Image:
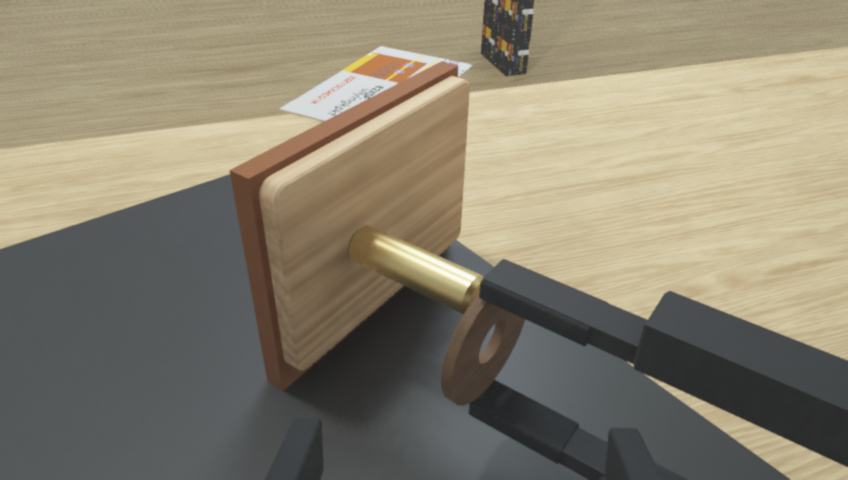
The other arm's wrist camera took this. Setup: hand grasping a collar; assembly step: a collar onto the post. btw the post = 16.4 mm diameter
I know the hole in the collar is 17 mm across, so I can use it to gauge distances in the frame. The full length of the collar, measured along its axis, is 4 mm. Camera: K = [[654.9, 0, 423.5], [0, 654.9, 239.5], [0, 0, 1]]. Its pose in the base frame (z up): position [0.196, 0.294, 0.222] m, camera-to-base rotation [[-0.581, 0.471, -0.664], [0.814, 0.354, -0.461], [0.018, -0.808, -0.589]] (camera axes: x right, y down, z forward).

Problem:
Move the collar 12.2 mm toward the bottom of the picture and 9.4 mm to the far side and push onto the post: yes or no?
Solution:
No. That move goes the wrong way. Tilt the collar's back end 2 degrees toward the top of the picture, pivoting on its leading end. Move the collar 12.2 mm toward the top of the picture and 9.4 mm to the far side. Then slide it straight on.
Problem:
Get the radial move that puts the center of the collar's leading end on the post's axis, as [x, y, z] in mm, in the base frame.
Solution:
[-15.3, 0.0, 1.7]
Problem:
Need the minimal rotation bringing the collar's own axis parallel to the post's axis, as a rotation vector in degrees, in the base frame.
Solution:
[1, 0, 2]
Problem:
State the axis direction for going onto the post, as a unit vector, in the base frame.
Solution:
[0.00, -1.00, 0.00]
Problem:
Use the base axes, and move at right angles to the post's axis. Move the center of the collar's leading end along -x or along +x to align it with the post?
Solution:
-x
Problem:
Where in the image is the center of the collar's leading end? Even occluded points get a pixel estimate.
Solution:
(482, 336)
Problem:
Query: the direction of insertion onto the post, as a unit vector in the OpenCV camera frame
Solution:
[-0.81, -0.35, 0.46]
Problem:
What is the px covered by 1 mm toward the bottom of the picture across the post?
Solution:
2.6
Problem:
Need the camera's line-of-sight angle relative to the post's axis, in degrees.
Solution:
69 degrees
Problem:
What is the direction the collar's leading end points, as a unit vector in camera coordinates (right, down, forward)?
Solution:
[-0.79, -0.38, 0.48]
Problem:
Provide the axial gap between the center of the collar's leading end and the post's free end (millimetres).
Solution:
11.7 mm
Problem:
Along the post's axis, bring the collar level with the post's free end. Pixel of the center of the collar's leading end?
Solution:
(455, 322)
